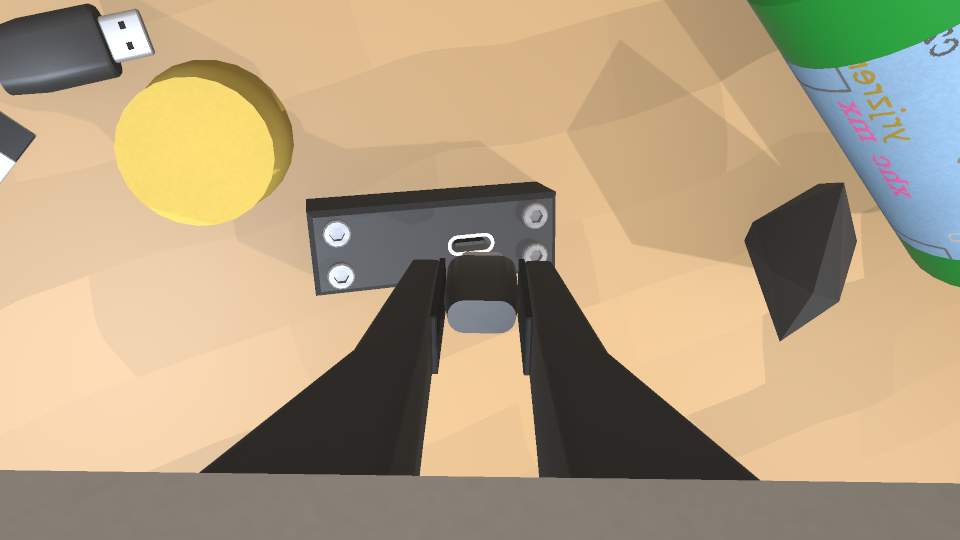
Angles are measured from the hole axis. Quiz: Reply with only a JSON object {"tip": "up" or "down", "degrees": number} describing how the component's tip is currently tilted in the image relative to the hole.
{"tip": "up", "degrees": 6}
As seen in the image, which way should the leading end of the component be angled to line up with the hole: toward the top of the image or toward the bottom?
bottom
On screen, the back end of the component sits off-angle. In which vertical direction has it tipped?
Down
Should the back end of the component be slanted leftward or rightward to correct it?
It should be slanted rightward.
